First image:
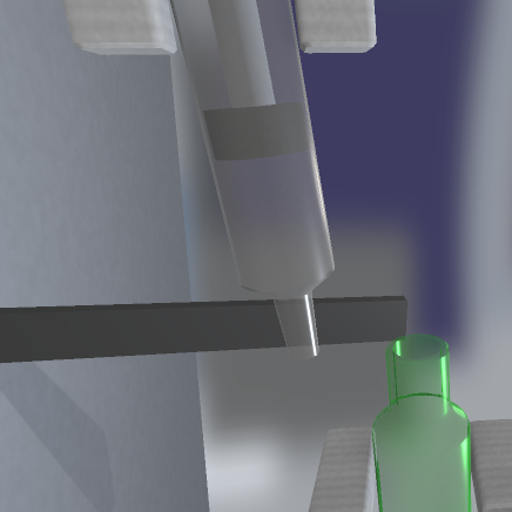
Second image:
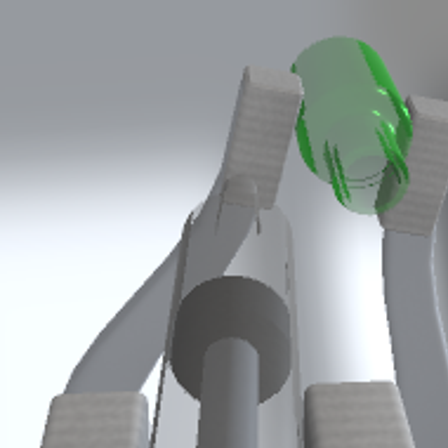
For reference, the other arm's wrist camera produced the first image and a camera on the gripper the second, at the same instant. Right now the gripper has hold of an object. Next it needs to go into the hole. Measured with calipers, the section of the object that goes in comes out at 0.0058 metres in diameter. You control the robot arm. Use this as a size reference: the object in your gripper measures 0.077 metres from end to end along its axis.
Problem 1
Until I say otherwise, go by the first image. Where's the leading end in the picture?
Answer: (304, 353)

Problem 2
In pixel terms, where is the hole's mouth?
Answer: (416, 346)

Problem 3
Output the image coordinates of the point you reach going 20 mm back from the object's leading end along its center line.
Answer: (279, 232)

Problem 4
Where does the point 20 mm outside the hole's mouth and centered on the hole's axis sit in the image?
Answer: (411, 231)

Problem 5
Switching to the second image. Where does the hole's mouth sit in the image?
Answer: (371, 182)

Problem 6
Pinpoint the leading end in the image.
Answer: (239, 189)

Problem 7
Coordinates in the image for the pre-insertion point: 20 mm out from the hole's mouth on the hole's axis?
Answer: (396, 255)

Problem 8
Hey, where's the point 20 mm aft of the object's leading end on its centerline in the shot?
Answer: (235, 268)

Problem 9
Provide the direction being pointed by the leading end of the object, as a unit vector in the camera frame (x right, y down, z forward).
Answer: [-0.01, -0.38, 0.92]

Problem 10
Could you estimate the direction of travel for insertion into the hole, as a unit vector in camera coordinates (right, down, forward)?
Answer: [-0.06, -0.36, 0.93]

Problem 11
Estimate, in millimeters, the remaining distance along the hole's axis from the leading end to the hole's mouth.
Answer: 2 mm

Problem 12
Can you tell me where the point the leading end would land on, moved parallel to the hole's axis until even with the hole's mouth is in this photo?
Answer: (239, 183)

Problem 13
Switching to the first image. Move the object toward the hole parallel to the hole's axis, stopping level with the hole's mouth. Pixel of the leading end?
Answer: (305, 363)

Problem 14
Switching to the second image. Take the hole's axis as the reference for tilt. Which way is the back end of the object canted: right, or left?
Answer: It's canted left.

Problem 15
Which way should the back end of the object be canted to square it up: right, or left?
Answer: It should be canted right.

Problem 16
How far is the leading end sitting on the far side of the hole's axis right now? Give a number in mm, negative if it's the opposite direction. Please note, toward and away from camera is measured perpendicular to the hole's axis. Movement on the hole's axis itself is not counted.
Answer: -4

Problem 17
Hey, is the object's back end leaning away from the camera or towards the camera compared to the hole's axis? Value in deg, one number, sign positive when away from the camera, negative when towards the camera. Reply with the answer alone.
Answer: 0

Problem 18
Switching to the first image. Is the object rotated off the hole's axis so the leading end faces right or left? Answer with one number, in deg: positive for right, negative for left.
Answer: 3

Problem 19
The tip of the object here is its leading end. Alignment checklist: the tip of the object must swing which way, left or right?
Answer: left

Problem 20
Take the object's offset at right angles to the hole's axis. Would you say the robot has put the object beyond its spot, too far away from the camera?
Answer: No

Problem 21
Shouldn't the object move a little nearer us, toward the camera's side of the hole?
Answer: No
